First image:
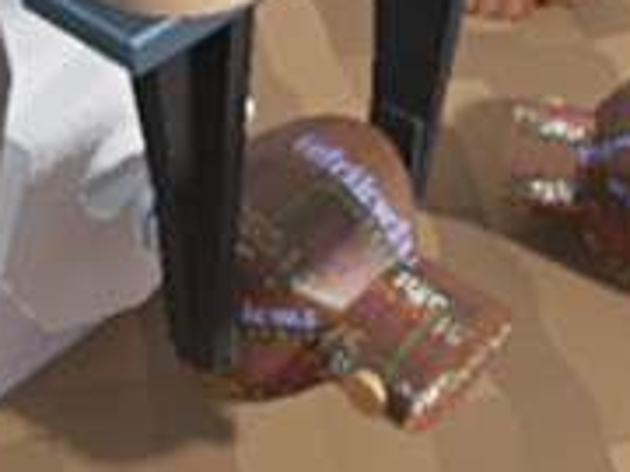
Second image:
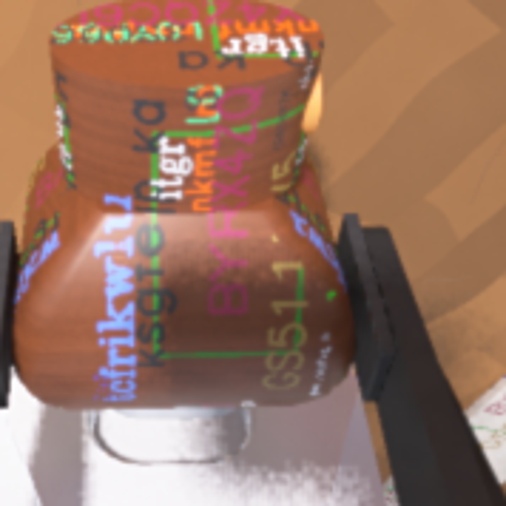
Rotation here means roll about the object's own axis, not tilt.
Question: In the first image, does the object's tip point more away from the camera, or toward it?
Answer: Away
